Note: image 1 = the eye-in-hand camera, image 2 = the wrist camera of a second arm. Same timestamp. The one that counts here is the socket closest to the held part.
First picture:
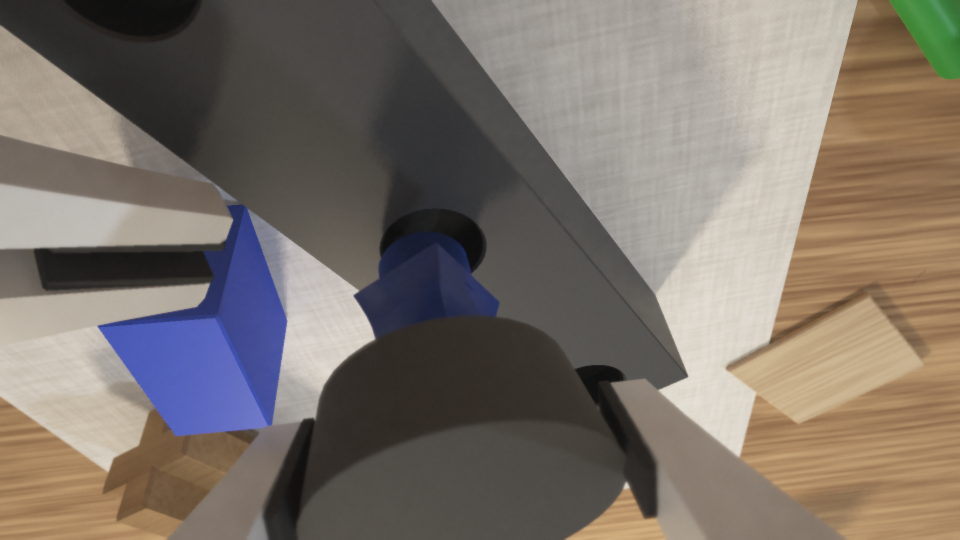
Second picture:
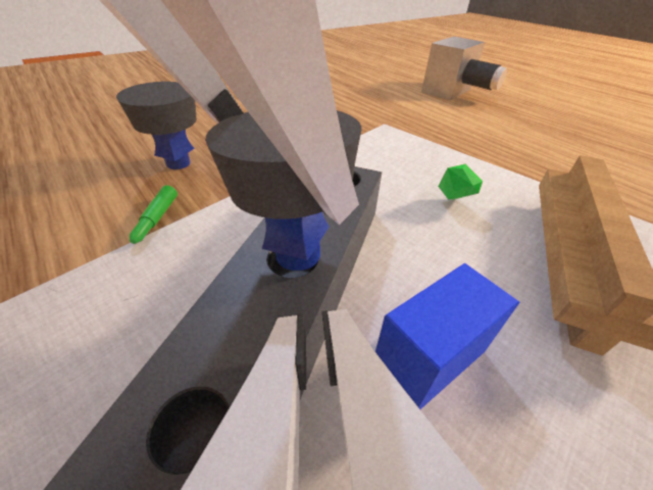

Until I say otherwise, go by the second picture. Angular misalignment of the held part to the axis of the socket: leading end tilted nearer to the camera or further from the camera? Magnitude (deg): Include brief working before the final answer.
If it were straight, the held part would be seen about 45° from end-on
It's seen about 49° from end-on
Its back end leans 49 - 45 = 4° further from the camera, so its leading end points nearer to the camera
So: 4° nearer

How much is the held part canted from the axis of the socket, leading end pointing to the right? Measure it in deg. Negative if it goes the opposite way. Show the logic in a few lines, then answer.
Leading end at x=298, y=256
30 mm back along its center line: x=291, y=195
If it were straight, that would be at x=296, y=198
The difference has a component of 4.4 px to the left
At about 2.73 px/mm, that's 4.4 / 2.73 = 1.6 mm
Its back end leans asin(1.6 / 30) = 3° that way, so its leading end points to the right
So: +3

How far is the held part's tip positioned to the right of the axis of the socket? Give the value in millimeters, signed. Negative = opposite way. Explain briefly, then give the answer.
Leading end at x=298, y=256, socket at x=292, y=258
Gap along the axis ≈ 2.3 mm
Pushed straight in, it lands at x=298, y=260
Its miss has a component of 6.0 px to the right
Scale that way ≈ 2.32 px/mm
Offset = 6.0 / 2.32 = 2.6 mm
So: +2.6

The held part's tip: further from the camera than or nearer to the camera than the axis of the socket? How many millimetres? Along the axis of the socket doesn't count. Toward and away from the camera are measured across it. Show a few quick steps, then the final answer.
The second picture: leading end at x=298, y=256, socket at x=292, y=258
The first picture: leading end at x=422, y=263, socket at x=433, y=249
Let g be the gap along the axis, d the offset away from the second picture's camera, and s the offset to the right in the second picture
s ≈ 2.6 mm
In the second picture it looks 0.7 mm out along the axis: 0.71 g + 0.71 d - 0.01 s = 0.7
In the first picture it looks -2.5 mm across the axis (right is positive): 0.87 d - 0.5 s = -2.5
Solving: g = 2.4 mm, d = -1.4 mm
So: 1.4 mm nearer
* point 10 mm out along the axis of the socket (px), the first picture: x=436, y=284
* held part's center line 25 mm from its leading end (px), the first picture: x=440, y=357
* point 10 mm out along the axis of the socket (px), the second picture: x=291, y=241
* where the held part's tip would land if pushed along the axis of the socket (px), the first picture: x=422, y=256
